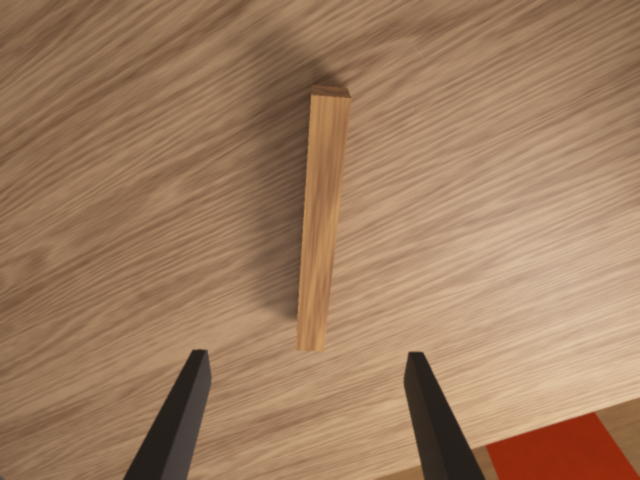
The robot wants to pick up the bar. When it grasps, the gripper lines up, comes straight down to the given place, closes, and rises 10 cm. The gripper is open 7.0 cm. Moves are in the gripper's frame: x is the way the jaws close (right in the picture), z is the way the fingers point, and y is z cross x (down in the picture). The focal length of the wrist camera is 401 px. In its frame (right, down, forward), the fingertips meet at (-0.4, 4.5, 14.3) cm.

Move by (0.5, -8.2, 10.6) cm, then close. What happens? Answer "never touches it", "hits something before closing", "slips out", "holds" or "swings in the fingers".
holds

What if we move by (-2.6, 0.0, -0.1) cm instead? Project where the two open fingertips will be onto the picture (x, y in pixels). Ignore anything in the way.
(134, 365) and (333, 367)

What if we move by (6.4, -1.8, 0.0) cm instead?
(394, 327) and (598, 329)

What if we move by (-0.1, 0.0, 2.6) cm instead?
(220, 315) and (390, 317)

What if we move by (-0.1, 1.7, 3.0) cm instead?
(228, 339) and (385, 340)
